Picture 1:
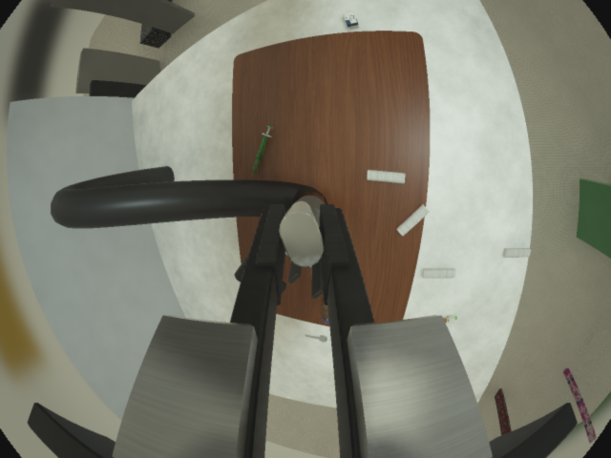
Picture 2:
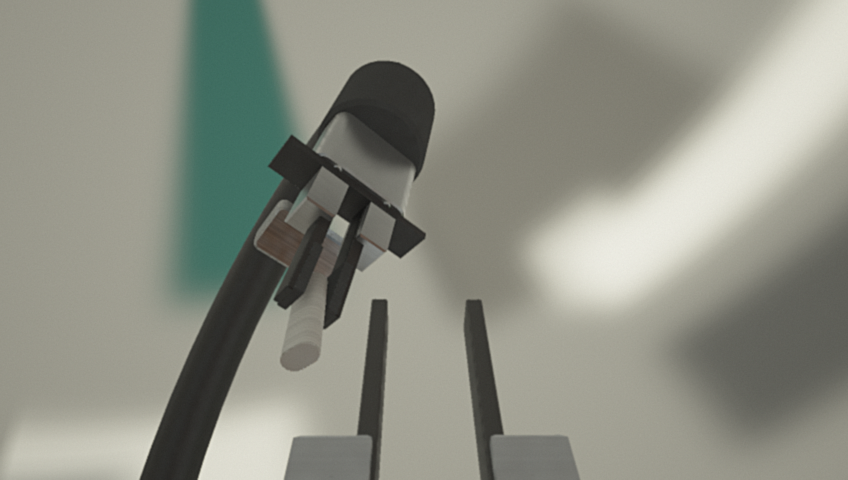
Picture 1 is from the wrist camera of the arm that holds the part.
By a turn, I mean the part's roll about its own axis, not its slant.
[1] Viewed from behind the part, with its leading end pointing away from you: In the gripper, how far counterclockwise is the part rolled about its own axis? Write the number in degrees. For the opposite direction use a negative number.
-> +20
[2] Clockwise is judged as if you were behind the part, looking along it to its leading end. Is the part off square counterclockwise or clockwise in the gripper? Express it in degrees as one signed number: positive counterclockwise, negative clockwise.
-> +20
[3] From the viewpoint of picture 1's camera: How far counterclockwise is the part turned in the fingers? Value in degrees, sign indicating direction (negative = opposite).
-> +20
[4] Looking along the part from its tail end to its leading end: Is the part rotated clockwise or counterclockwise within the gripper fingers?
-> Counterclockwise
